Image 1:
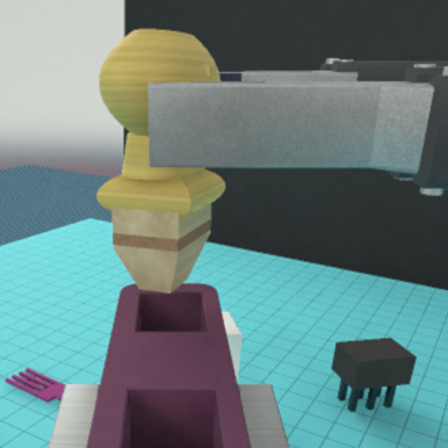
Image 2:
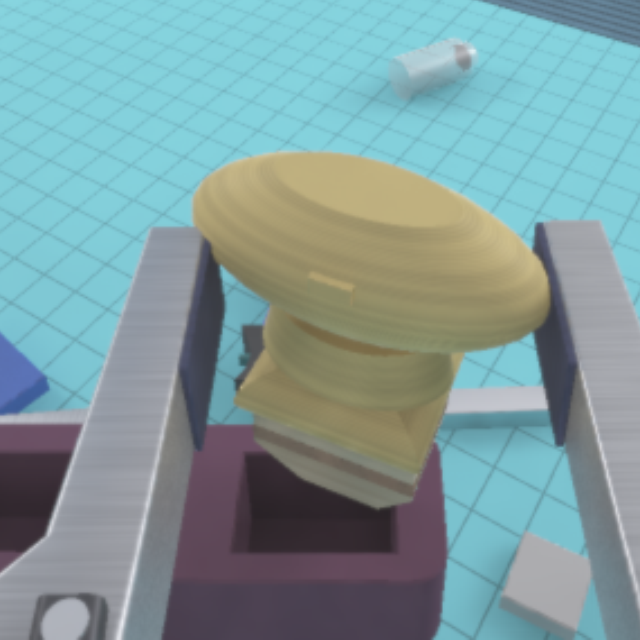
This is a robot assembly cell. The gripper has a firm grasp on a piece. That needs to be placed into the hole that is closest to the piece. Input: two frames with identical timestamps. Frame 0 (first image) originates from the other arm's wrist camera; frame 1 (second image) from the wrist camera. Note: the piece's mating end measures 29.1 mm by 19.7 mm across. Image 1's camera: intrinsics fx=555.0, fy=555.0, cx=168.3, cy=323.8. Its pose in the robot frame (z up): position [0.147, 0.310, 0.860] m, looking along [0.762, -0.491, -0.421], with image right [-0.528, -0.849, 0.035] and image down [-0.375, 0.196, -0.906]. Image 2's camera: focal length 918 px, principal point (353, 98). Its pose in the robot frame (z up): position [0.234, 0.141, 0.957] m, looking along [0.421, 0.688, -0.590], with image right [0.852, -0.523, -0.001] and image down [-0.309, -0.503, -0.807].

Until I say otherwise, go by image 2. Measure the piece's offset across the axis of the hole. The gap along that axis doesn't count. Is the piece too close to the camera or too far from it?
Too far
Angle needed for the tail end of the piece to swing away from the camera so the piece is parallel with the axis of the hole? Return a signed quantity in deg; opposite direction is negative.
1
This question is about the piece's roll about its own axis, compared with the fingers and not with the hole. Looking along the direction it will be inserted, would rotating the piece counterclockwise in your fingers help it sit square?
Yes
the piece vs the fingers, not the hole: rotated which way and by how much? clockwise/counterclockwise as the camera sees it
clockwise, 22°
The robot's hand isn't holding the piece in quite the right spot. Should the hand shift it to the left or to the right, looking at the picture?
It should shift it to the left.
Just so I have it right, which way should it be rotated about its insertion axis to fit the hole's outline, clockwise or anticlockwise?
Anticlockwise
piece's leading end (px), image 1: (164, 283)
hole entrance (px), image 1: (171, 310)
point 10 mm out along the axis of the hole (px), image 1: (171, 279)
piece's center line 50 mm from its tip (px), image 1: (164, 111)
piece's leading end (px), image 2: (349, 470)
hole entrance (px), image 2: (316, 500)
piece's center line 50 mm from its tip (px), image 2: (361, 280)
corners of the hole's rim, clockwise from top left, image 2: (244, 453), (393, 453), (396, 552), (232, 551)
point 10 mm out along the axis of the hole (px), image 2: (315, 468)
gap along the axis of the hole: 6.4 mm
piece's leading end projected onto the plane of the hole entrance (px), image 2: (349, 490)
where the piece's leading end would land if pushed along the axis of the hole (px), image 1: (164, 302)
